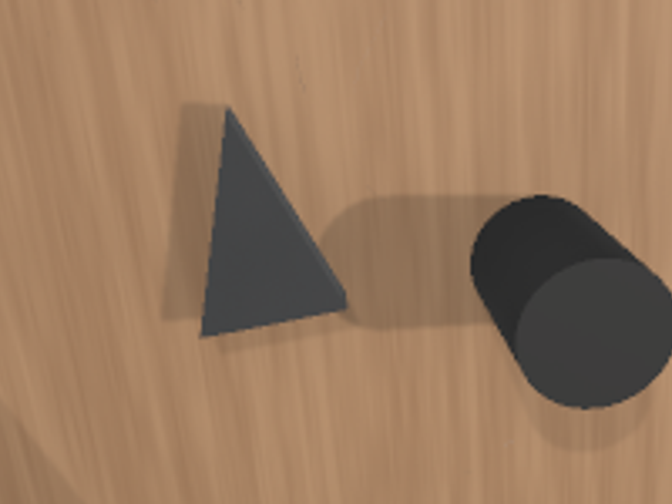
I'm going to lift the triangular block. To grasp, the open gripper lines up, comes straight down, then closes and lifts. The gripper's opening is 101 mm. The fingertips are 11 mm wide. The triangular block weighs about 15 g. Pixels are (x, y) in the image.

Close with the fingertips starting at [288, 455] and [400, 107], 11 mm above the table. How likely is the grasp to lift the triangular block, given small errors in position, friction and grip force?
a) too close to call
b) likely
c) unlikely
a
